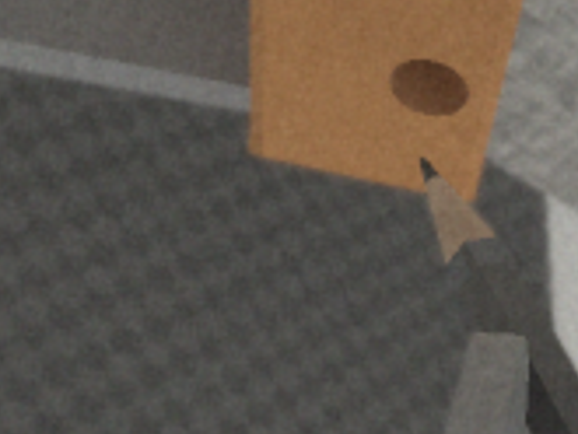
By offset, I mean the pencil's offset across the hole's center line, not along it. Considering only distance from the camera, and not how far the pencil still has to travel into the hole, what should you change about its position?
Move it closer to the camera
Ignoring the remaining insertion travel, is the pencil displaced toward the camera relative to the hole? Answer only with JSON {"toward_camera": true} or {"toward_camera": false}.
{"toward_camera": false}
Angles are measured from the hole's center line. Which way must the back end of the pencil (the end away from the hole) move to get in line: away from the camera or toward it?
Away from the camera
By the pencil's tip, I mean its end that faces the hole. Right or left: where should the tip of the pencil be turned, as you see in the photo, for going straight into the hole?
right
